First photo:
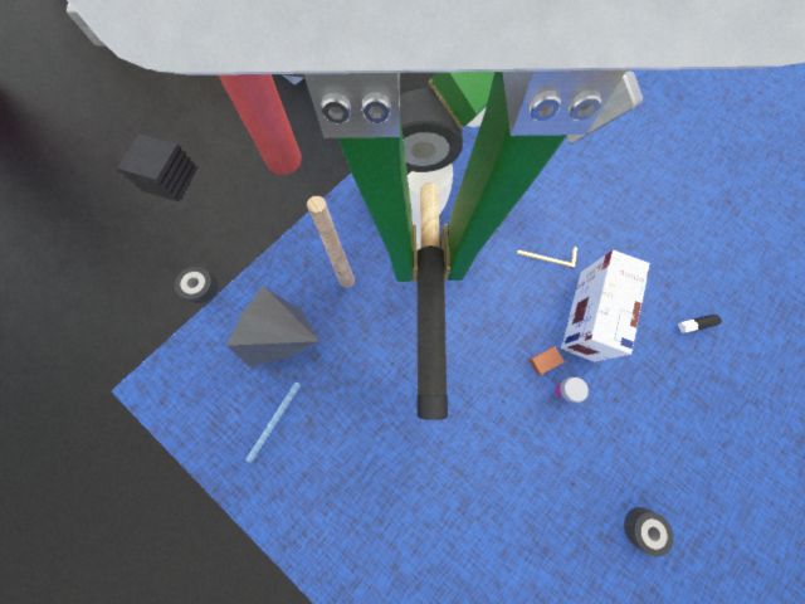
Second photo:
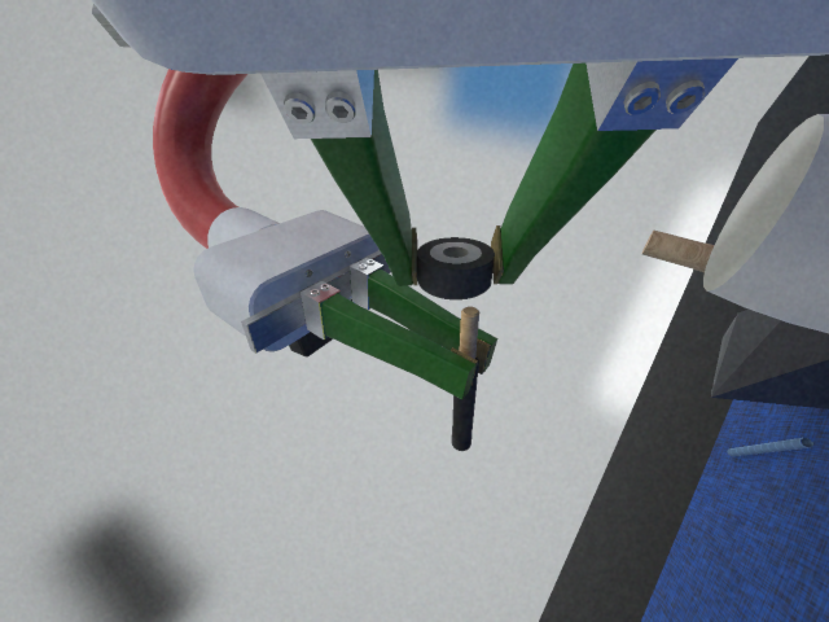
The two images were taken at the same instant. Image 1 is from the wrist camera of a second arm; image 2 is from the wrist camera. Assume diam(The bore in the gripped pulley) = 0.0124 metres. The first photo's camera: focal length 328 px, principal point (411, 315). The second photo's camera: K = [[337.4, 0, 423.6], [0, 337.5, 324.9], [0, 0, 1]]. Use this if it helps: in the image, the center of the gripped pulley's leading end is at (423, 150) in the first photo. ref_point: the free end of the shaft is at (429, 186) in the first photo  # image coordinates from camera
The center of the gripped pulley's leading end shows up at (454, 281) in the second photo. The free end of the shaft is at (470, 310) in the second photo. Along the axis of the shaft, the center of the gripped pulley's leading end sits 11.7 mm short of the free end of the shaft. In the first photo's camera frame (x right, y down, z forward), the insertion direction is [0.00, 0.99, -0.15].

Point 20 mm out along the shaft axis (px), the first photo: (428, 151)
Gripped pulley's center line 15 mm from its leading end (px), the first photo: (423, 122)
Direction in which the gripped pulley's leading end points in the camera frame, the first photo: [0.02, 0.99, -0.15]
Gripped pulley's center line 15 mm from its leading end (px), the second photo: (455, 254)
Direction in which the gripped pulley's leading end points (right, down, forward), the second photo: [0.02, 0.81, 0.59]
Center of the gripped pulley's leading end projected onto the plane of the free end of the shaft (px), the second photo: (453, 300)
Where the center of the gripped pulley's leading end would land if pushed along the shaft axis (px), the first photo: (423, 173)
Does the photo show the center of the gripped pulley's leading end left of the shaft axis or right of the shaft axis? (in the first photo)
Left
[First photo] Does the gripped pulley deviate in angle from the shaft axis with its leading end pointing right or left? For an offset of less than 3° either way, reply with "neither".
neither
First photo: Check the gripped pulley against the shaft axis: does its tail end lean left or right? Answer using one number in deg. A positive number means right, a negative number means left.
-1
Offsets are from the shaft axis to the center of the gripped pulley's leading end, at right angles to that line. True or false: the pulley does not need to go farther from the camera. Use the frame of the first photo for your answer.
False
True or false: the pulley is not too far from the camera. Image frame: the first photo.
True
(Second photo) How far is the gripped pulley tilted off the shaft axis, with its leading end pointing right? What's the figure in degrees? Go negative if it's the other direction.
0
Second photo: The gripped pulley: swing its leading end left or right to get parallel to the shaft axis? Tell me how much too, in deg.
0°
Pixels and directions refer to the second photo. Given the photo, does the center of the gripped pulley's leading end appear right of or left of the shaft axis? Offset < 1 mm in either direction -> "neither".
Left
